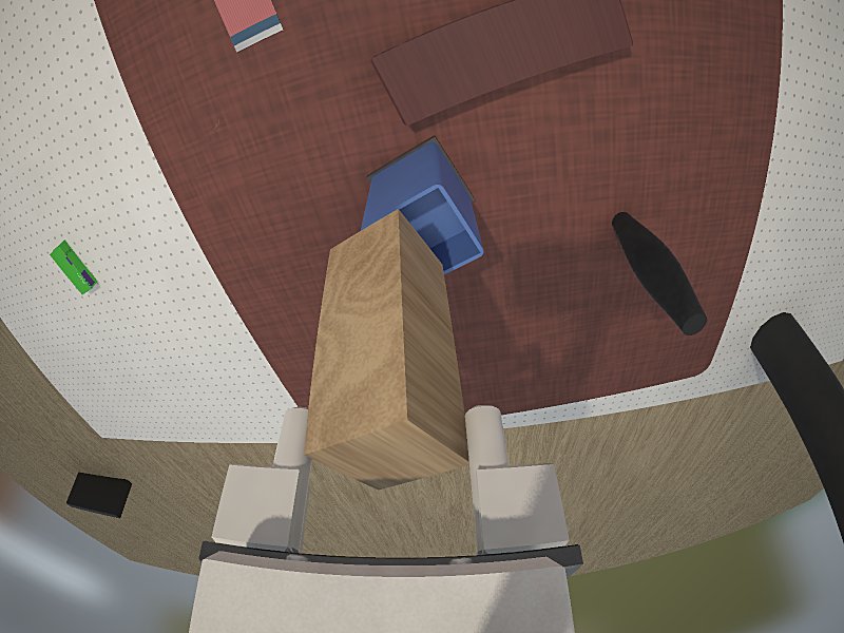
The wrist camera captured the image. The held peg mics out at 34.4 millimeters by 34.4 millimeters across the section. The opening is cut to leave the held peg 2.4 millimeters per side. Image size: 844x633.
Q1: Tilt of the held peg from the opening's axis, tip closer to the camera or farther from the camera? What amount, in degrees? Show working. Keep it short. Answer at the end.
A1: If it were straight, the held peg would be seen about 33° from end-on
It's seen about 38° from end-on
Its tail end leans 38 - 33 = 5° farther from the camera, so its tip points closer to the camera
=> 5° closer
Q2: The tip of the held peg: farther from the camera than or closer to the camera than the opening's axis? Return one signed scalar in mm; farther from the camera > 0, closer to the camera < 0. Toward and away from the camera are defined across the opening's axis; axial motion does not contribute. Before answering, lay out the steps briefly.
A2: Tip at [387, 256], opening at [423, 241]
Gap along the axis ≈ 16.2 mm
Pushed straight in, it lands at [389, 237]
Its miss has a component of 3.0 px closer to the camera
Scale that way ≈ 1.87 px/mm
Offset = 3.0 / 1.87 = 1.6 mm
=> -1.6
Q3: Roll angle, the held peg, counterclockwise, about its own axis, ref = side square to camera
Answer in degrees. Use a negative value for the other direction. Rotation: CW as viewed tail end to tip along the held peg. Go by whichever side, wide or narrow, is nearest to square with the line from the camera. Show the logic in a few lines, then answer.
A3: Across its tip, its midline runs from [355, 274] to [421, 238]
Square to the camera, that would run from [346, 257] to [427, 256]
So it's rolled about 35° counterclockwise
=> 35
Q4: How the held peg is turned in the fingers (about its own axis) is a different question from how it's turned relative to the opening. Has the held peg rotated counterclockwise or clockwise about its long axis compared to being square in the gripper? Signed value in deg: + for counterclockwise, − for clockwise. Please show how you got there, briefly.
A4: Across its tip, its midline runs from [355, 274] to [421, 238]
Square in the fingers, that would run from [347, 259] to [427, 254]
So it's rolled about 31° counterclockwise
=> 31
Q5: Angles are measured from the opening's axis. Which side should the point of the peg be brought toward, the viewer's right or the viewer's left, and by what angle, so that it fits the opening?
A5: The viewer's right, 3°
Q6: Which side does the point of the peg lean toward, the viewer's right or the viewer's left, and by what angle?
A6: The viewer's left, 3°
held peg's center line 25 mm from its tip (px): [387, 297]
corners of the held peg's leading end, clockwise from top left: [330, 249], [398, 208], [442, 264], [378, 297]
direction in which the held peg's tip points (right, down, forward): [-0.06, -0.72, 0.69]
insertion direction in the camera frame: [-0.01, -0.66, 0.75]
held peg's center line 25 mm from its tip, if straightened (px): [383, 293]
